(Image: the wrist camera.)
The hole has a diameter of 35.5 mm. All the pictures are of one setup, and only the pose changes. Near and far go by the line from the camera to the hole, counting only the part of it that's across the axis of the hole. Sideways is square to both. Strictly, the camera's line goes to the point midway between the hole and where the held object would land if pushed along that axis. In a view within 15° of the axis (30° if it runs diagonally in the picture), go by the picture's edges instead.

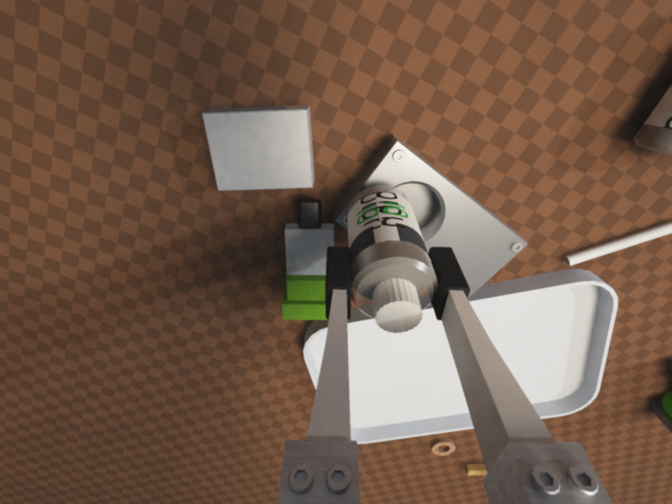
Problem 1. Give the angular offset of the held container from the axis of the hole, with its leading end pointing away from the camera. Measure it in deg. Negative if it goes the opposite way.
-7

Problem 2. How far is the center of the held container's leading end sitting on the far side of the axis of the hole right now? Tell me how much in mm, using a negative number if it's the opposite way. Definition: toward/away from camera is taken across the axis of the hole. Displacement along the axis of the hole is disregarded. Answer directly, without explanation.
-11

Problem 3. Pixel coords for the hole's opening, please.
(409, 215)

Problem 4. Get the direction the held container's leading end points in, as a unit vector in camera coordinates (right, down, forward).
[0.01, -0.60, 0.80]

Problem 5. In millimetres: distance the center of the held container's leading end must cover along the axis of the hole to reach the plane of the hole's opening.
4 mm

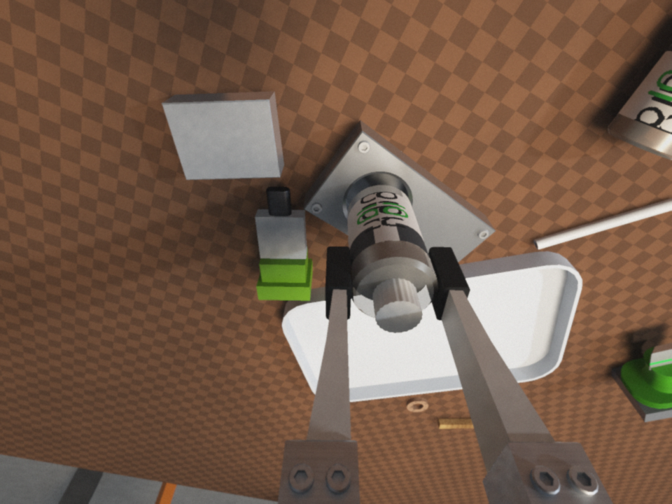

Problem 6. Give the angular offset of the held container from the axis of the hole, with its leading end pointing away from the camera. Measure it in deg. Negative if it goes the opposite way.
0

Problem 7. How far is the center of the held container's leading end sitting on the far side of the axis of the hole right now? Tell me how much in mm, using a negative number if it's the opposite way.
0

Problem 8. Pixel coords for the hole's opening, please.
(377, 204)

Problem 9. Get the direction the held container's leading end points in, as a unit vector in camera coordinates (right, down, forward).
[0.01, -0.60, 0.80]

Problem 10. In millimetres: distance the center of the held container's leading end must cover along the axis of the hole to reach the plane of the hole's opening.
9 mm

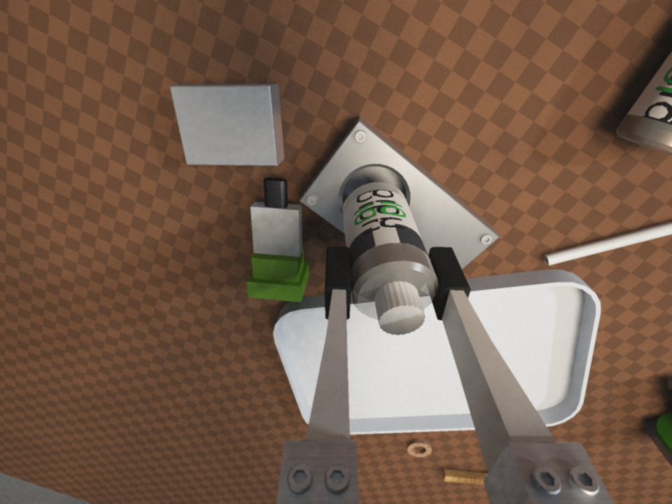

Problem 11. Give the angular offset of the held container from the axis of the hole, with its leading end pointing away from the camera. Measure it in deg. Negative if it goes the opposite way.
-12

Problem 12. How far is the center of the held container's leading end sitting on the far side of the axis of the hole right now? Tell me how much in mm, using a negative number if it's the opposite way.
+3

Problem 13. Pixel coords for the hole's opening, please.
(374, 199)

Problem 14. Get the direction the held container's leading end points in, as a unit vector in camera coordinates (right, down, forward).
[-0.05, -0.64, 0.76]

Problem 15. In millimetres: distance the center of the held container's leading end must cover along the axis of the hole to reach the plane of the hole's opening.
6 mm

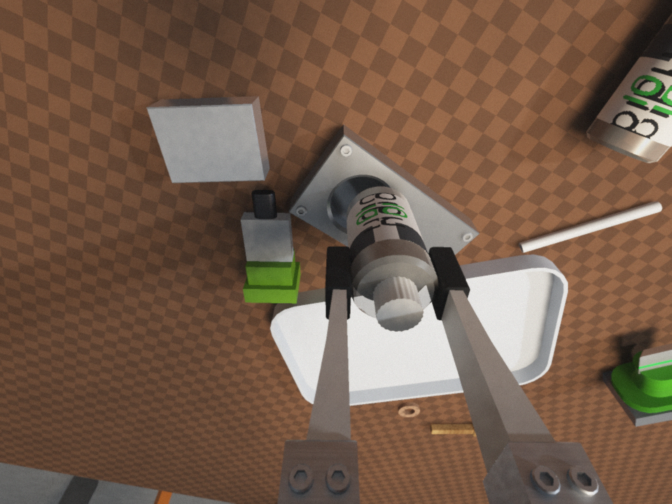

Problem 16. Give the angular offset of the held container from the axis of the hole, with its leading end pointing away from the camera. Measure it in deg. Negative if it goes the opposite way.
0

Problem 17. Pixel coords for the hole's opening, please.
(361, 207)

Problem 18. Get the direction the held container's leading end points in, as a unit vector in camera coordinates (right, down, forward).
[-0.01, -0.58, 0.81]

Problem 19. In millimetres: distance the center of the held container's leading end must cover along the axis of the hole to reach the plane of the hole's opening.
10 mm

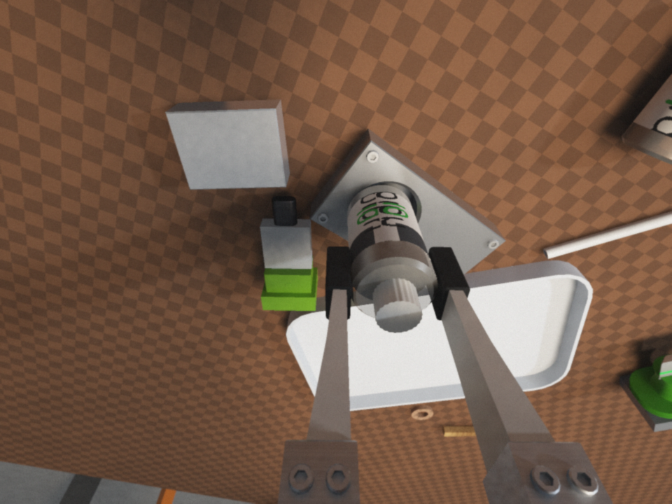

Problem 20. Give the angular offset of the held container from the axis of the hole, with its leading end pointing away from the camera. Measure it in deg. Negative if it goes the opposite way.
0

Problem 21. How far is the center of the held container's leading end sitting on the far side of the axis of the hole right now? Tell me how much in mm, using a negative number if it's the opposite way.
-3

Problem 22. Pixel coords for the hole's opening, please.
(385, 214)

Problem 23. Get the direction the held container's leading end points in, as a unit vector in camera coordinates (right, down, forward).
[0.01, -0.60, 0.80]

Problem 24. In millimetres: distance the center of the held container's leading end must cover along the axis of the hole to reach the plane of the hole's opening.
2 mm
